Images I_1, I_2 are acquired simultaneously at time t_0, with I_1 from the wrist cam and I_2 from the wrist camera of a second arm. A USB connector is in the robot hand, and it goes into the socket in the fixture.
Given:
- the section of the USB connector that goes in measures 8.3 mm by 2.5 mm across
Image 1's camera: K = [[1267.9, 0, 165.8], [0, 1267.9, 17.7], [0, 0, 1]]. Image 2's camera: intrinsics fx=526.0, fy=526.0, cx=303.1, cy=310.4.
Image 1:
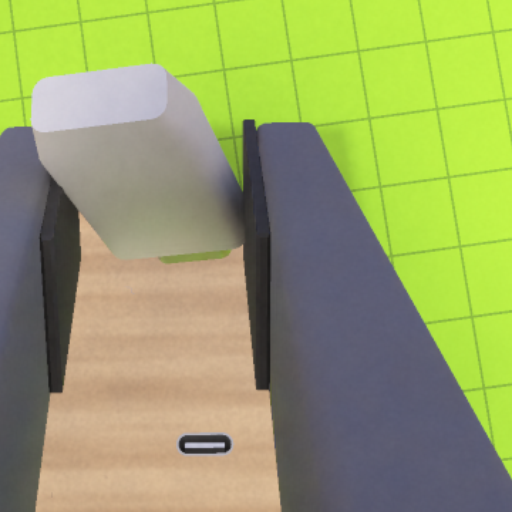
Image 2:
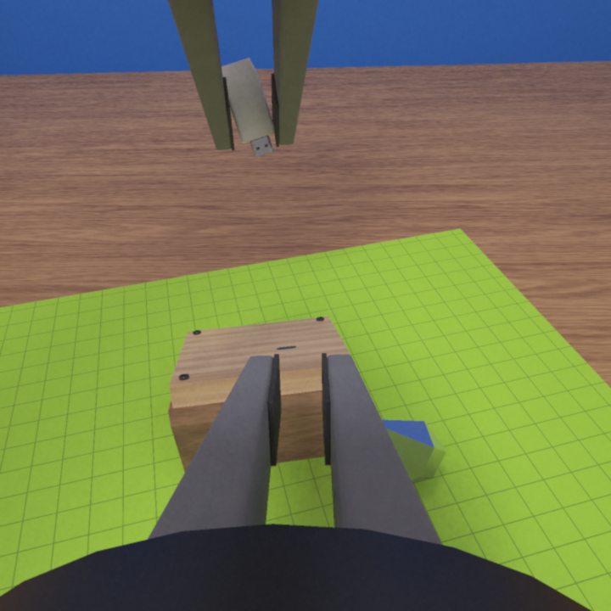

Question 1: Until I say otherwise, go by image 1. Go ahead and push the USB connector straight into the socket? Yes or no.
No. Tilt the USB connector's back end 13 degrees to the right, pivoting on its tip. Move the USB connector 1 mm to the right. Then push it straight in.
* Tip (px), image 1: (195, 251)
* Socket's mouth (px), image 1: (204, 444)
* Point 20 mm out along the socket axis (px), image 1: (205, 411)
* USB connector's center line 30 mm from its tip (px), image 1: (119, 131)
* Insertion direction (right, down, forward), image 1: [0.02, 0.53, 0.85]
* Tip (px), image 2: (264, 155)
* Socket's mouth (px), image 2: (286, 347)
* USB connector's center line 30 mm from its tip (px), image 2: (240, 80)
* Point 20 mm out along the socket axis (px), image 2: (282, 306)
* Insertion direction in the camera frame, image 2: [0.08, 0.96, 0.27]
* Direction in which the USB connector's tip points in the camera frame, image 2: [0.30, 0.91, 0.29]
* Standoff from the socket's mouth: 86 mm
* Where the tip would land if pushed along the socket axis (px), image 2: (283, 348)
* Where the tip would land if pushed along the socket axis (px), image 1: (196, 446)
